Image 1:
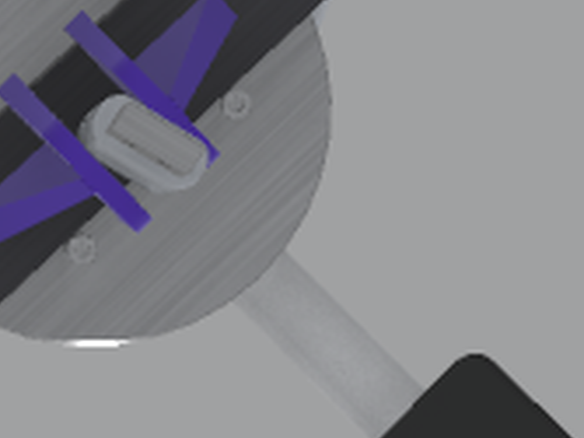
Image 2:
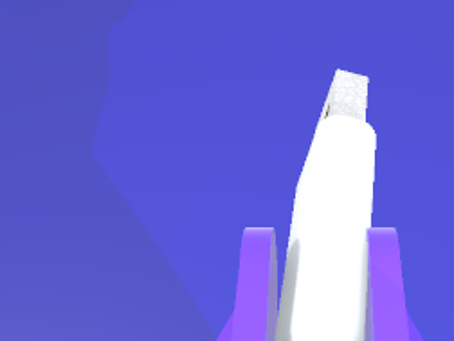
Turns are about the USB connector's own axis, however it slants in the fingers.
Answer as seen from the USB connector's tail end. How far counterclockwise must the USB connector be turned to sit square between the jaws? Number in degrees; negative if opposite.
15.0
